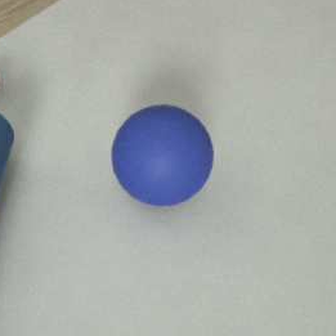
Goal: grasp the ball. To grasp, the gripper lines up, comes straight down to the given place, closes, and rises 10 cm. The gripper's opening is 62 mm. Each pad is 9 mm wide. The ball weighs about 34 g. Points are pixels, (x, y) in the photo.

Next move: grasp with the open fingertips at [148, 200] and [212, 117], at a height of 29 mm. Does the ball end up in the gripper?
Yes.
